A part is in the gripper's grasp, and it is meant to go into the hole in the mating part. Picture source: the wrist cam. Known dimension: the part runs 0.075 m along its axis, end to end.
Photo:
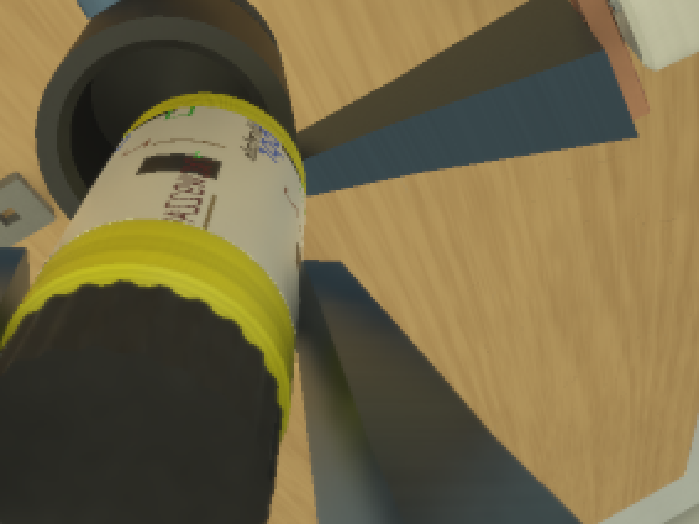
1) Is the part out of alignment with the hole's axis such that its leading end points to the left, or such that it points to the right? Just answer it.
right
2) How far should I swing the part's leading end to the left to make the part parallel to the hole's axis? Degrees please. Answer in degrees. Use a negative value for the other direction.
6
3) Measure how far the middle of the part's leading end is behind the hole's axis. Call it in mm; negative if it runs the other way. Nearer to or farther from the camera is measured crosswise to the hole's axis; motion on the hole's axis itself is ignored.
4.0
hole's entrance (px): (164, 145)
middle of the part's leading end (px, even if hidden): (209, 181)
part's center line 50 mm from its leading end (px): (158, 340)
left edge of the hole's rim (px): (68, 134)
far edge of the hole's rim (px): (154, 232)
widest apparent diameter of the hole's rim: 195 px
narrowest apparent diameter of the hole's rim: 181 px
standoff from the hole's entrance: 3.9 mm
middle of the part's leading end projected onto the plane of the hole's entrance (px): (210, 173)
